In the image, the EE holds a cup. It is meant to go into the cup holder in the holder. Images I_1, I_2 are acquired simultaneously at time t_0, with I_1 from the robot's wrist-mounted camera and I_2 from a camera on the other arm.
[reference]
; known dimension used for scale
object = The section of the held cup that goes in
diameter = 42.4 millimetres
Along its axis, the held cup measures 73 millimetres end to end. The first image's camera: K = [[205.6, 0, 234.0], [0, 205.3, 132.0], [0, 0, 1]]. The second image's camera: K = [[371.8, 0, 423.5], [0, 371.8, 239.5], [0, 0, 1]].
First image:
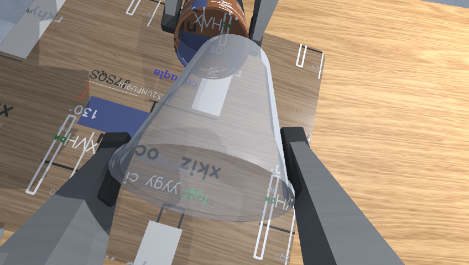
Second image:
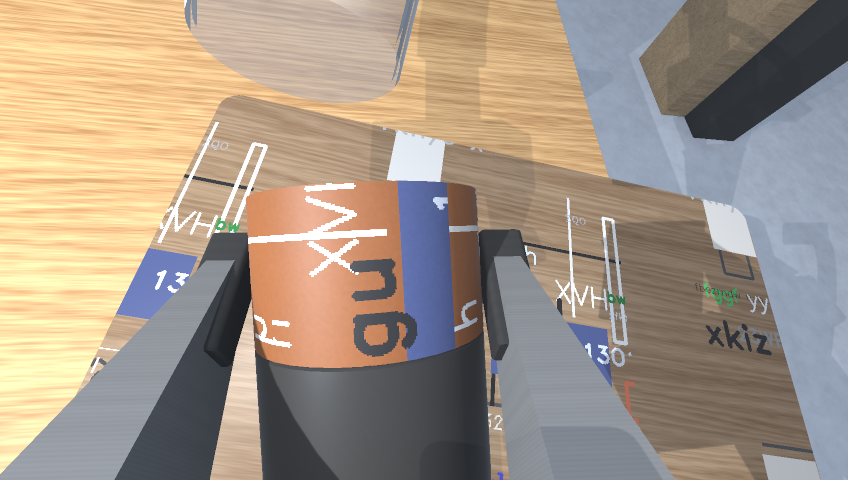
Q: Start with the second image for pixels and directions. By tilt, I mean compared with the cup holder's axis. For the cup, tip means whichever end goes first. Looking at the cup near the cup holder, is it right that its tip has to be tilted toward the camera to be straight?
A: No

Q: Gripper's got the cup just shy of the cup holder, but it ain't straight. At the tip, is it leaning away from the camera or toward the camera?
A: Toward

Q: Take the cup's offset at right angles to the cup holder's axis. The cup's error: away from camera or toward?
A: Toward the camera.

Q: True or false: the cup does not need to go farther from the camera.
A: False

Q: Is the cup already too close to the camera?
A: Yes

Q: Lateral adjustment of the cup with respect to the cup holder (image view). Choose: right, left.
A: Right

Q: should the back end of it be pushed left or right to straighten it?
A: left
